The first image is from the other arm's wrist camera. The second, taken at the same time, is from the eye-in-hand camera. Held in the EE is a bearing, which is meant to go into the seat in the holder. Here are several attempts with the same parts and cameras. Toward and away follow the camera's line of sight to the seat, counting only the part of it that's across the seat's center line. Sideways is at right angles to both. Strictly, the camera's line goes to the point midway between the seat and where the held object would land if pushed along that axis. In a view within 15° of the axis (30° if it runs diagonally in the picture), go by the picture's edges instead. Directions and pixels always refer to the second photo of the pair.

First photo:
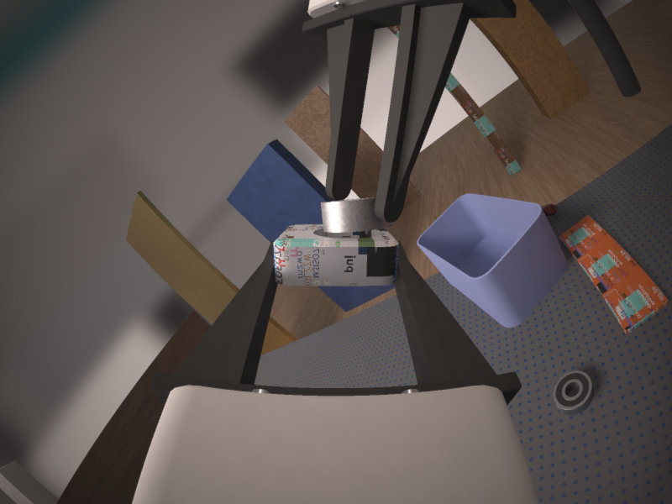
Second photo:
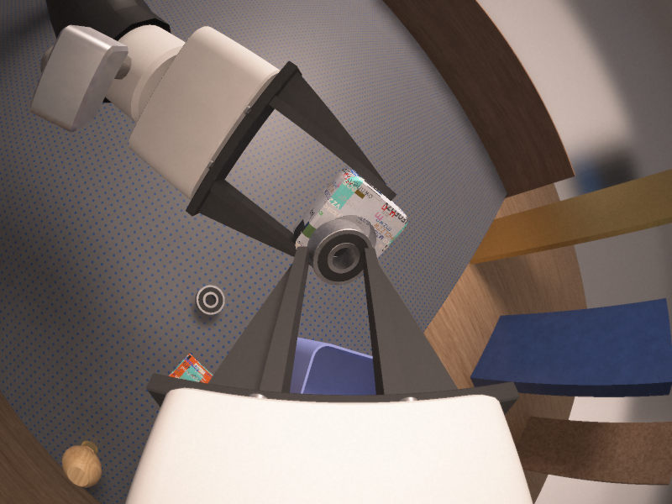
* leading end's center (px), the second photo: (336, 247)
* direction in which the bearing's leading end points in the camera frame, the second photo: [-0.31, -0.46, 0.83]
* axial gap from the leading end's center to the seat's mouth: 2.8 mm

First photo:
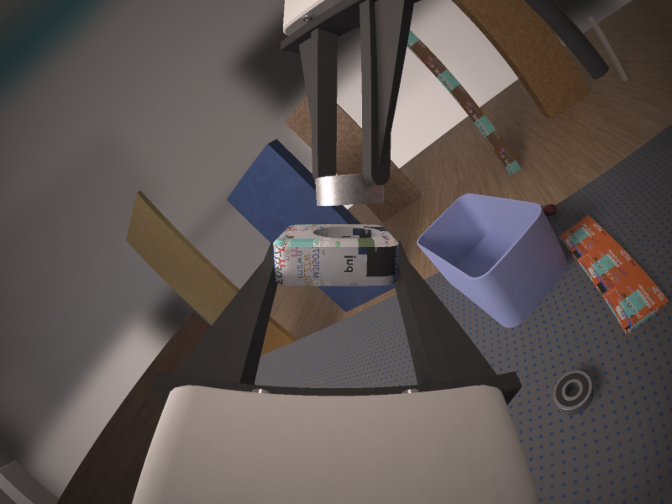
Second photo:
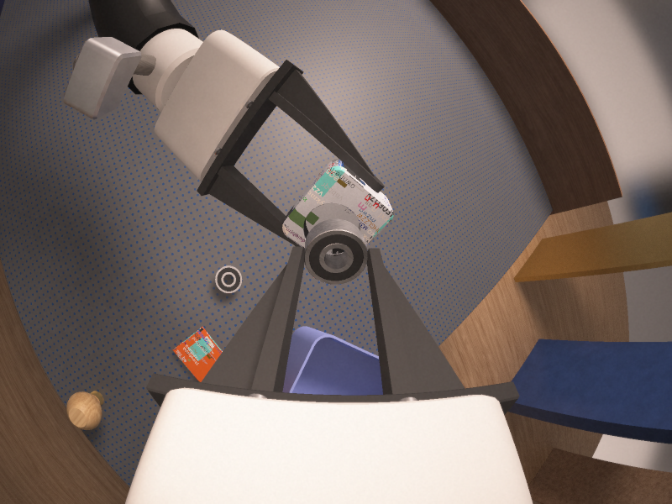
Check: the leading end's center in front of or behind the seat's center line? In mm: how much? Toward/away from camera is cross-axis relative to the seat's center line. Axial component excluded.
behind, 2.9 mm
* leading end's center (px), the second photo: (334, 246)
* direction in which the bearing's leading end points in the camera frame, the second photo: [-0.07, -0.50, 0.86]
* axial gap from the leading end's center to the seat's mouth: 12.2 mm

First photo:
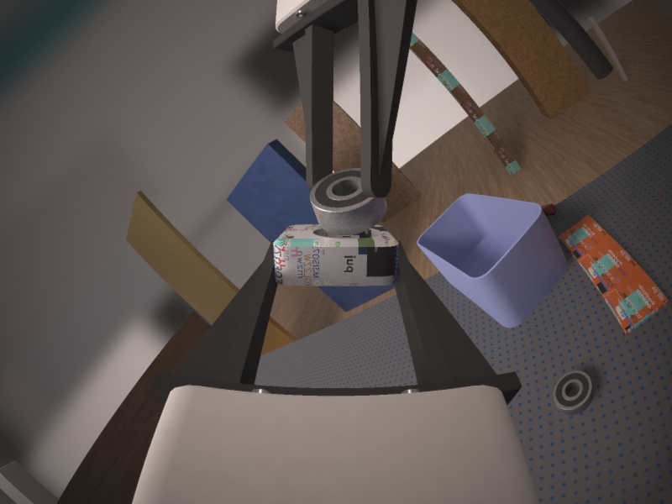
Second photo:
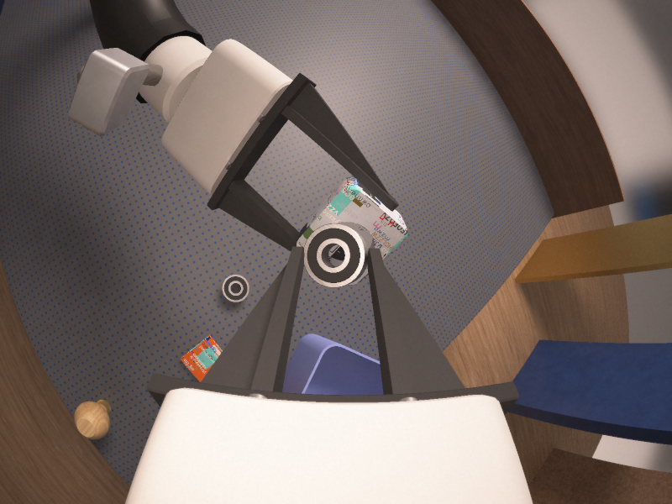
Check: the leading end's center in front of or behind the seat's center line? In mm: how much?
in front, 1.3 mm
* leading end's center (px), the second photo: (339, 255)
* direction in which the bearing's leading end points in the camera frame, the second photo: [0.25, 0.03, 0.97]
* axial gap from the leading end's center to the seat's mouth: 9.8 mm
